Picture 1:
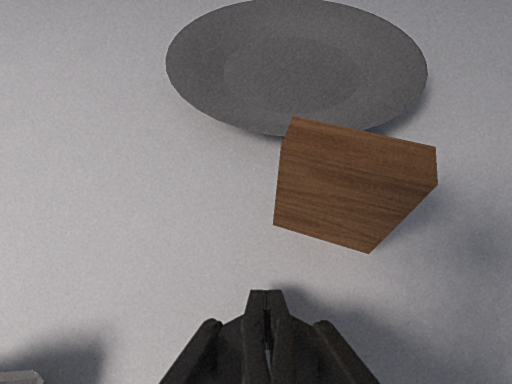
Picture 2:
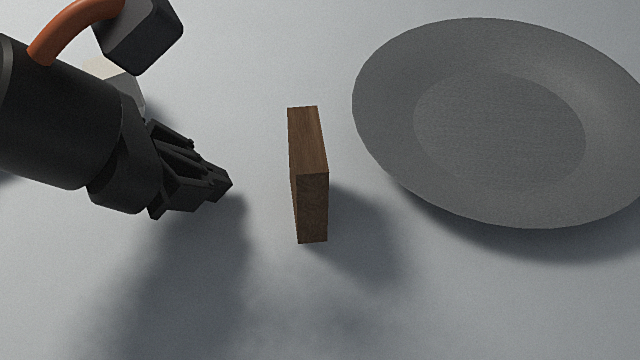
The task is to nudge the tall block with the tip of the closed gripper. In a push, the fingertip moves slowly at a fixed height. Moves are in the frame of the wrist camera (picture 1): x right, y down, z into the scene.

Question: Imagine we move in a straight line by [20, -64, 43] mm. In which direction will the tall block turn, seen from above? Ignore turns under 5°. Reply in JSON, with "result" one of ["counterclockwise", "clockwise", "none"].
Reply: {"result": "clockwise"}

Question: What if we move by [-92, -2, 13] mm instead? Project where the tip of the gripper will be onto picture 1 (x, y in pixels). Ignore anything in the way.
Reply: [98, 293]

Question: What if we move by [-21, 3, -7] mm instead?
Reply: [222, 322]

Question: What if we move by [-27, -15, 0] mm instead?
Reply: [211, 277]
